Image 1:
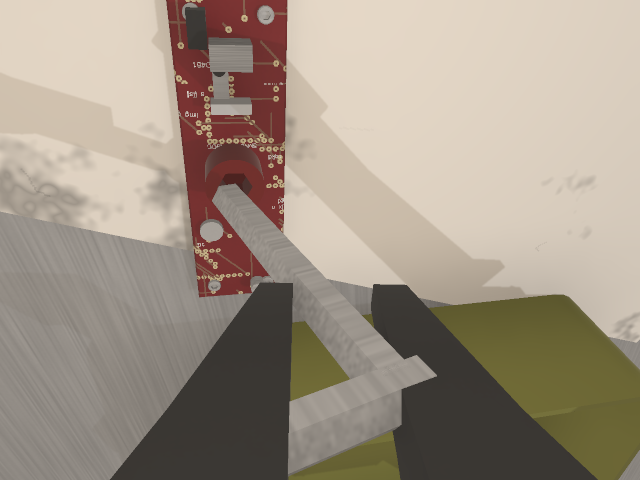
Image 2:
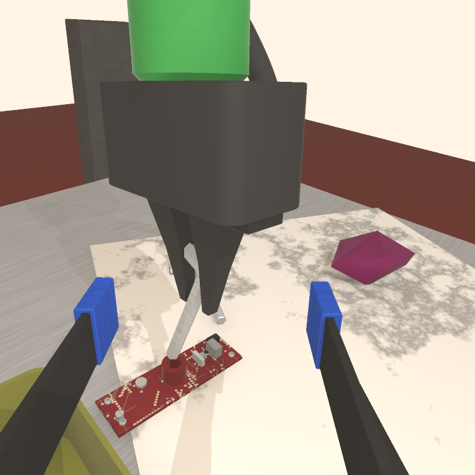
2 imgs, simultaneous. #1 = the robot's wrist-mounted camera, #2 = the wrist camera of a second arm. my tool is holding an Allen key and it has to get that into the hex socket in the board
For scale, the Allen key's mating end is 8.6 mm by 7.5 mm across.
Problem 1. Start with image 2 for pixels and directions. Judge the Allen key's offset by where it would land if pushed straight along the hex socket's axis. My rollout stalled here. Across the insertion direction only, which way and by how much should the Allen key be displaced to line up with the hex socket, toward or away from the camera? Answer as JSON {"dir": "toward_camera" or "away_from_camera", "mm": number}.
{"dir": "toward_camera", "mm": 2}
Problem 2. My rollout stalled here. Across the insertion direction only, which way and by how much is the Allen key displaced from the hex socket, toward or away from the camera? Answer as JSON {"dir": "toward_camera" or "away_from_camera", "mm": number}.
{"dir": "away_from_camera", "mm": 2}
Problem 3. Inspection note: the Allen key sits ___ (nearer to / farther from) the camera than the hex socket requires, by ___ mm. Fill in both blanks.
Farther from, 2 mm
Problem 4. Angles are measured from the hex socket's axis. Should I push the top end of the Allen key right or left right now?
Left
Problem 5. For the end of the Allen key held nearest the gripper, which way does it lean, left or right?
right
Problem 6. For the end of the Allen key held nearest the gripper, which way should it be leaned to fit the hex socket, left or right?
left
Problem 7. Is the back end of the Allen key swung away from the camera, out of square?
No
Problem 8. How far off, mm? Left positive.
1 mm
